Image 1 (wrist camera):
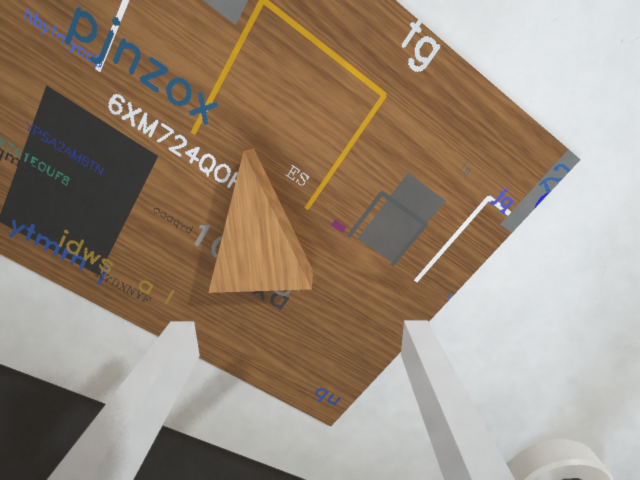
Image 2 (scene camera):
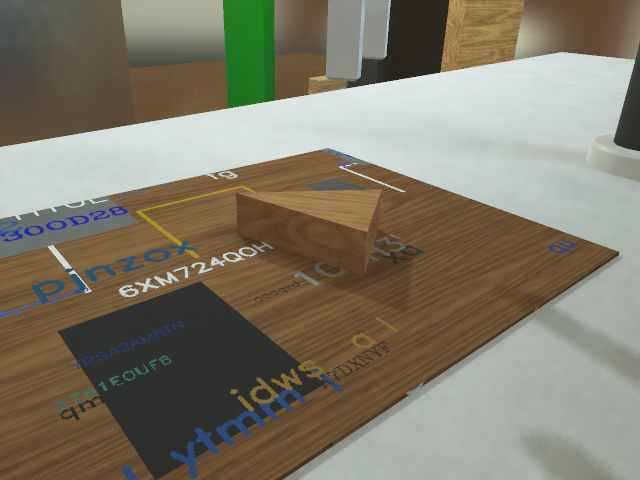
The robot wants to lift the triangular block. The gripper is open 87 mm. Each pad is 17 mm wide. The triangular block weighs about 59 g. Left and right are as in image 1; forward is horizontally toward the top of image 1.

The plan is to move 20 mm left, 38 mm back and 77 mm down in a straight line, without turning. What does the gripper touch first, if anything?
Nothing
